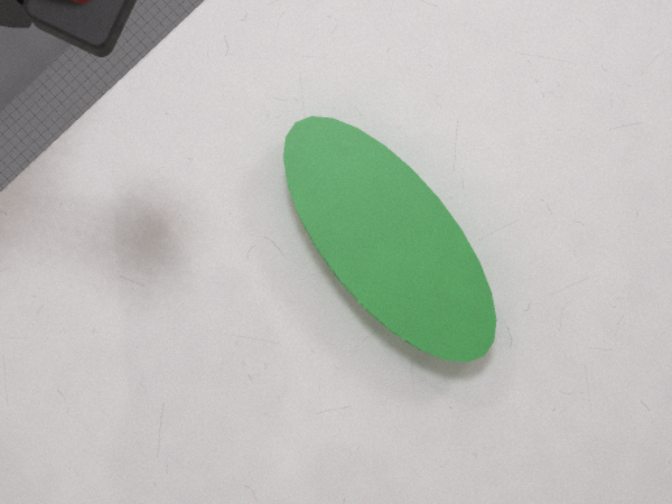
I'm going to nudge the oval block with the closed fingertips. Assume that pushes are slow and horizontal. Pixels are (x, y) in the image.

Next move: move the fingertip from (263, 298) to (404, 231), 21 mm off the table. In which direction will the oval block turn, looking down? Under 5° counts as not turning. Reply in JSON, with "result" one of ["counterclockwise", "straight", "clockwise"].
{"result": "straight"}
